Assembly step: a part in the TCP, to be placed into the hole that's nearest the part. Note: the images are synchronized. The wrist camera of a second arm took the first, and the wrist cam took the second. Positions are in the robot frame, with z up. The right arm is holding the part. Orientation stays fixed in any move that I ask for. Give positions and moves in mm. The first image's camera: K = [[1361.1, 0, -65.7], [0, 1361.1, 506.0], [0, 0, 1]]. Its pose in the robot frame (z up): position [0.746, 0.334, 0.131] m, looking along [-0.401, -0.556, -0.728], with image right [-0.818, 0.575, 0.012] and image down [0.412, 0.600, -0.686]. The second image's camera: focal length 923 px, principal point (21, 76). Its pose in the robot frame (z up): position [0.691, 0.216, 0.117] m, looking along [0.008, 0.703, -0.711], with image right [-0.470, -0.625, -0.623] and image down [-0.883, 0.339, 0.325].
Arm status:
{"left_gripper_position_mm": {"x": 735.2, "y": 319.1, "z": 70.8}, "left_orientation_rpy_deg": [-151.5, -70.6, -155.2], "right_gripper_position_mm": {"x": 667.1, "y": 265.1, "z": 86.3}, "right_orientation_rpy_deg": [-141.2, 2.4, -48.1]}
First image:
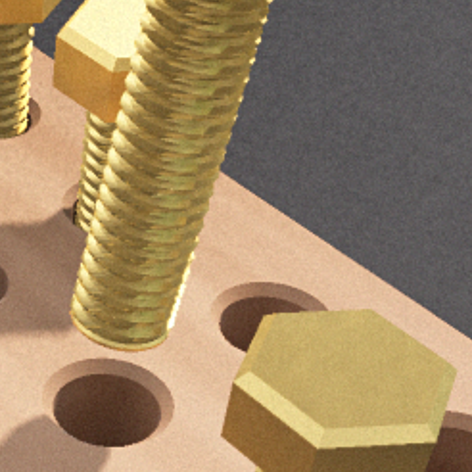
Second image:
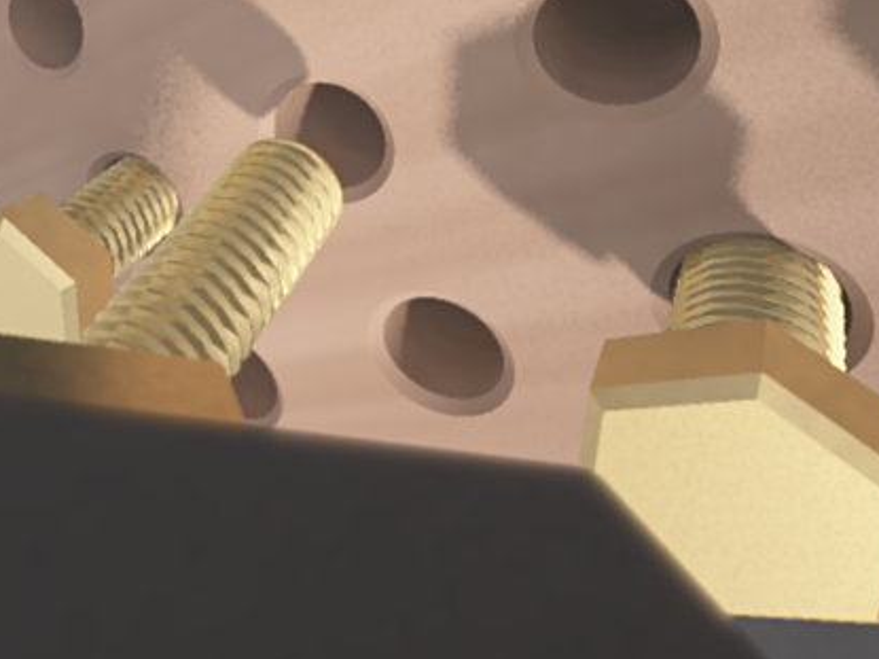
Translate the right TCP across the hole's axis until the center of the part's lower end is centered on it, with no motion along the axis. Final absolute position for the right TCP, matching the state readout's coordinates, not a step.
{"x": 667.6, "y": 265.6, "z": 86.3}
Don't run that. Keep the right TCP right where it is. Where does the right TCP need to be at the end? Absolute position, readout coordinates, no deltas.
{"x": 667.1, "y": 265.1, "z": 86.3}
